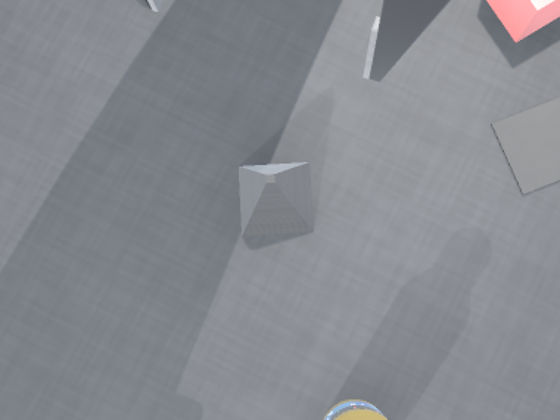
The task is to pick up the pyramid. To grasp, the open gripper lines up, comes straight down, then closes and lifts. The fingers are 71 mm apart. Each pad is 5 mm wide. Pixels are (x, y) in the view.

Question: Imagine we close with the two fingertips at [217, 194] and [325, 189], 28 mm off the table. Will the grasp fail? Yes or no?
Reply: No
